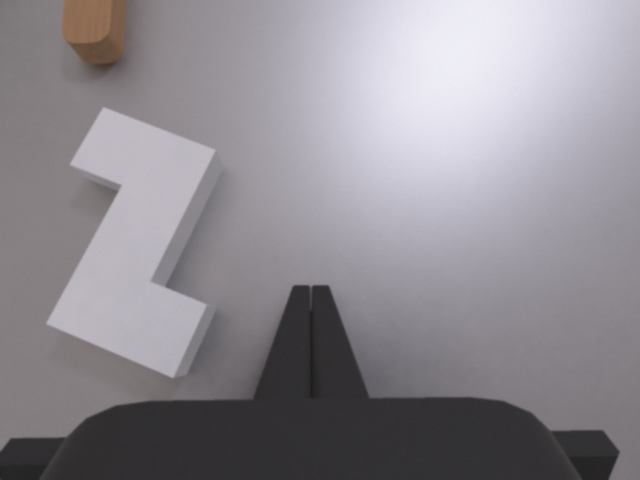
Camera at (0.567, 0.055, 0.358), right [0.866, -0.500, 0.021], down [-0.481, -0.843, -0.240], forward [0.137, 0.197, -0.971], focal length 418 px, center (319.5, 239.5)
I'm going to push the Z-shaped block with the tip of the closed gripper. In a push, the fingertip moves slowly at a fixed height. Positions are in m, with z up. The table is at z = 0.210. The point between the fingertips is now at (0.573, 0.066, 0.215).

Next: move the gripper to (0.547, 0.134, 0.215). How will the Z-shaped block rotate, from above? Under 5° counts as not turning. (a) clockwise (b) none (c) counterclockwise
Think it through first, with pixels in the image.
The push goes from (311, 305) to (155, 177).
In the image, it goes mostly left.
The center of mass is at (143, 237).
The push's line passes above the center of mass.
Pushing left, above the center of mass, turns it counterclockwise.
Answer: c

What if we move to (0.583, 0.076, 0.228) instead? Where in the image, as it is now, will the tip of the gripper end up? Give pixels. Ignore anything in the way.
(321, 258)
